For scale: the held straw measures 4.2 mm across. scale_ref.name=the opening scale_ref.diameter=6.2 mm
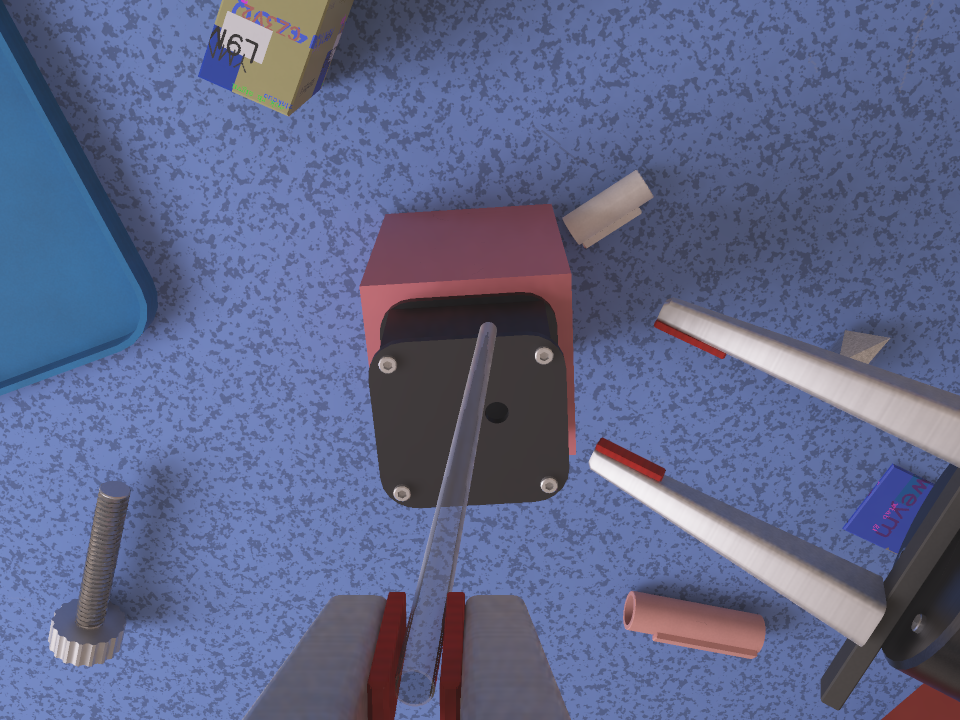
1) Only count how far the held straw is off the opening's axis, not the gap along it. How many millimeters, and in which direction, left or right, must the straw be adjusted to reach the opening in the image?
2 mm, right
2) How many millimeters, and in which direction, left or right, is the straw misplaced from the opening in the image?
2 mm, left
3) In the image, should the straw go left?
No
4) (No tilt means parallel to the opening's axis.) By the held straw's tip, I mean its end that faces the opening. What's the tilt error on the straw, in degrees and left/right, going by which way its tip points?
3° right
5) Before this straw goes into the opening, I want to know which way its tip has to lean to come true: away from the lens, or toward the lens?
Toward the lens
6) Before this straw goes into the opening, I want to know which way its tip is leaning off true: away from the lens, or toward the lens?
Away from the lens
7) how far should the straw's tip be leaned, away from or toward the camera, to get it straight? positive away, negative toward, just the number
-8°
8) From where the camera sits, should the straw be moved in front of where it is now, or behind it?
behind
